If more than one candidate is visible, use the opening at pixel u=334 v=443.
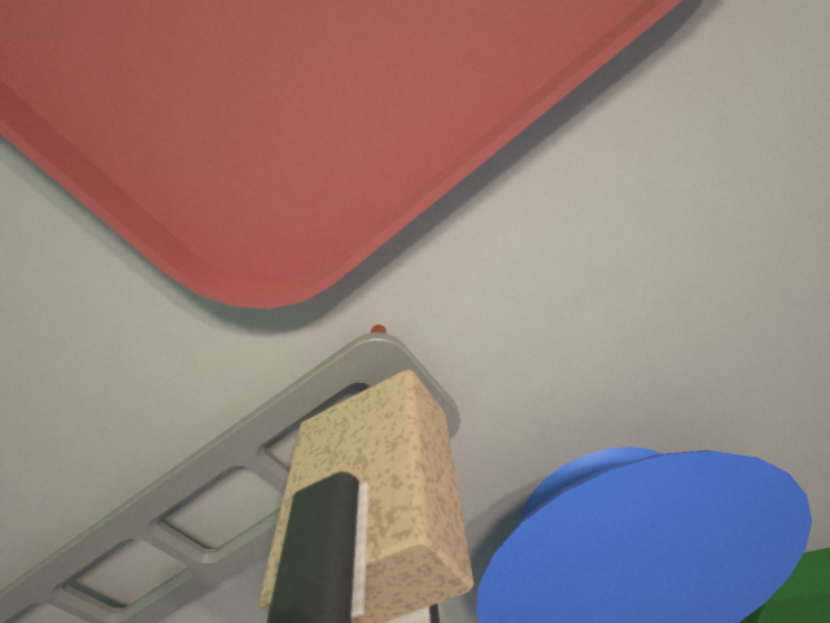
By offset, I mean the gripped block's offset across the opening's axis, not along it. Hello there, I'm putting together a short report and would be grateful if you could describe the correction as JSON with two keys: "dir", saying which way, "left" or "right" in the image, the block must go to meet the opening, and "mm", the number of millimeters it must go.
{"dir": "left", "mm": 11.5}

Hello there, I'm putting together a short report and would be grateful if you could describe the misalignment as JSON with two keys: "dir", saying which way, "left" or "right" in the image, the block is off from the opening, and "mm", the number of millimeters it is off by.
{"dir": "right", "mm": 11.5}

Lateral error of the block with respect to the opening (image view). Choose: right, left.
Right

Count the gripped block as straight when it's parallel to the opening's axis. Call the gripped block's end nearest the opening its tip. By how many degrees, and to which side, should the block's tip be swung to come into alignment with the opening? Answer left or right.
2 degrees, left

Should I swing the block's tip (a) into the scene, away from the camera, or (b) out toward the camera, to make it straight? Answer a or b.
a

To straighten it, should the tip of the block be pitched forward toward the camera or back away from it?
The tip should be pitched back away from the camera.

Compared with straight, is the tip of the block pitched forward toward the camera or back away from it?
The tip is pitched forward toward the camera.

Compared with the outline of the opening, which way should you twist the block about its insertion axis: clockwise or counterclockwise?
Twist it counterclockwise.

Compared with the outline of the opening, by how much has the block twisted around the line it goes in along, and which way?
Clockwise, 5°.

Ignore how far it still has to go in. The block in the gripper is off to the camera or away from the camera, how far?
To the camera, 14.1 mm.

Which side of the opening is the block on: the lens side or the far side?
the lens side

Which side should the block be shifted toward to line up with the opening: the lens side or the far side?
the far side
